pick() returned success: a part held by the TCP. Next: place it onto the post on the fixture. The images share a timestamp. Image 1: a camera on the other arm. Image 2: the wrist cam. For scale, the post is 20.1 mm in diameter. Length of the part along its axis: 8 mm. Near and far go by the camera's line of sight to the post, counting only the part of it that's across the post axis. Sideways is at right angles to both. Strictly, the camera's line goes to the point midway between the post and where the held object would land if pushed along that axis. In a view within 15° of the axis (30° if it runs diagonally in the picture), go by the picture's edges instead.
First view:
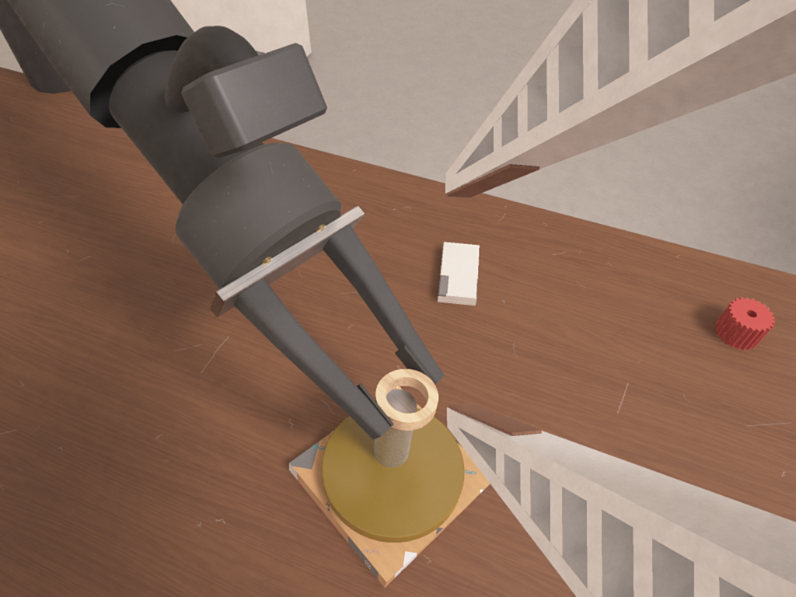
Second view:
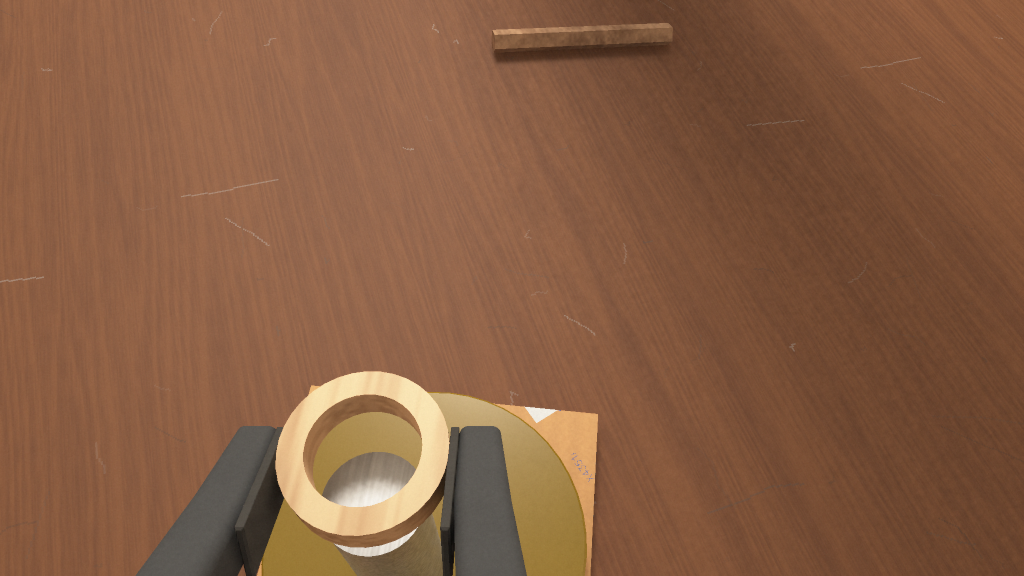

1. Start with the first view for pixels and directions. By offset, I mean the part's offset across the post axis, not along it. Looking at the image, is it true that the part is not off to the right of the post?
No
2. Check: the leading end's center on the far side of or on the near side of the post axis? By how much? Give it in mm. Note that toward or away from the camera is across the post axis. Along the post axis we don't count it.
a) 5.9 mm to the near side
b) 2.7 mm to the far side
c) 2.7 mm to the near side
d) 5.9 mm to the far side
c
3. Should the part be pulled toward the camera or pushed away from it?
pushed
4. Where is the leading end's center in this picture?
[405, 403]
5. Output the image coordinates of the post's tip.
[397, 405]
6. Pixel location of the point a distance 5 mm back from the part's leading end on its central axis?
[406, 397]
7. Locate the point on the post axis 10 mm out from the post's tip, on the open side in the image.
[399, 394]
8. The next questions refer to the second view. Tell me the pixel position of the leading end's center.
[369, 464]
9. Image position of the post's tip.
[373, 502]
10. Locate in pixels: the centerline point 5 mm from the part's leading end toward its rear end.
[365, 454]
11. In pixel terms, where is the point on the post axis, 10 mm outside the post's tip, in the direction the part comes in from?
[364, 484]
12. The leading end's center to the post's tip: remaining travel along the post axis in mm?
7.4 mm
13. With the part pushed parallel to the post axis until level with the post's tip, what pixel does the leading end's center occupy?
[375, 477]
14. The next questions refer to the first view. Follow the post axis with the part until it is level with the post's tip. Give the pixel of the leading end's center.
[404, 411]
